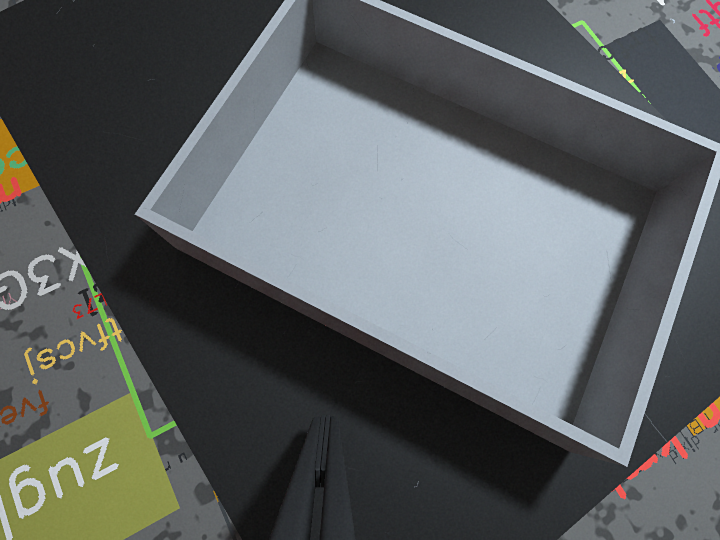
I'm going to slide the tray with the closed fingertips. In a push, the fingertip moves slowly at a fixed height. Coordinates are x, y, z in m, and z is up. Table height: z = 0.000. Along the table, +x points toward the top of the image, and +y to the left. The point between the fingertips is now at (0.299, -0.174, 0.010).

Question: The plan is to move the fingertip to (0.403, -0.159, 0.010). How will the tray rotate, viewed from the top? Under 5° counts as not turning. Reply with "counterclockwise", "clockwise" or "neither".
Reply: clockwise
